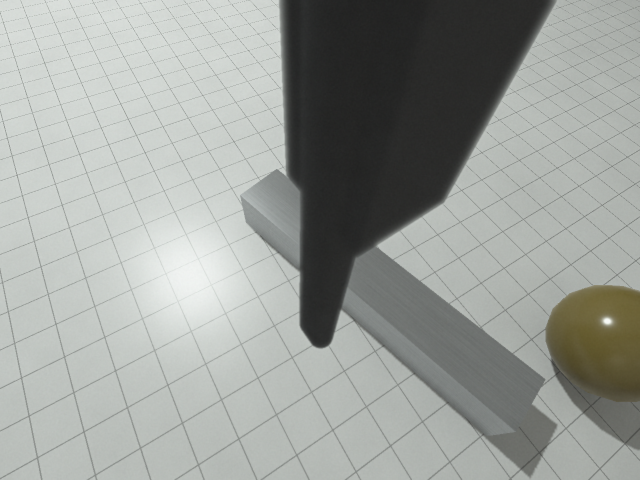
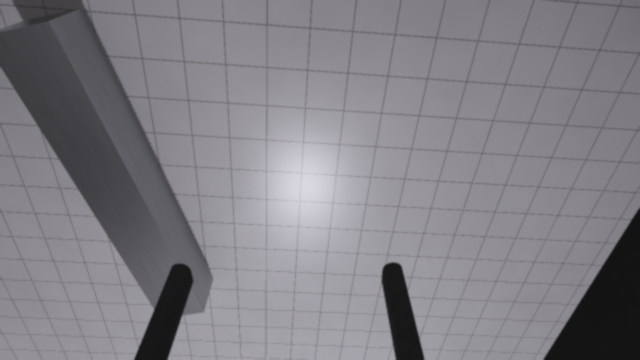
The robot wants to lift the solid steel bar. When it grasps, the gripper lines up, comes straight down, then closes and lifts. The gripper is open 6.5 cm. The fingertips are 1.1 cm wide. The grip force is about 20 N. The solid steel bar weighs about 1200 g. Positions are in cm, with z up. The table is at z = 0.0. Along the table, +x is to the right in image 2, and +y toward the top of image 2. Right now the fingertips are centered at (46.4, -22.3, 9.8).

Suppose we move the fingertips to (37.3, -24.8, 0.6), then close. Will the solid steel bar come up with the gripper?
Yes

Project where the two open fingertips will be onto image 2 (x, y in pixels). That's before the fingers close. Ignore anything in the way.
(81, 186) and (196, 186)

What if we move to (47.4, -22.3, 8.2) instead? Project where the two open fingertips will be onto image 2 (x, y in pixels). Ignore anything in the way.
(231, 242) and (403, 241)

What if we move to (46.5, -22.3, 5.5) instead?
(221, 200) and (372, 200)

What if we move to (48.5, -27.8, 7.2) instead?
(272, 316) and (410, 316)

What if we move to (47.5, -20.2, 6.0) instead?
(238, 164) and (402, 163)
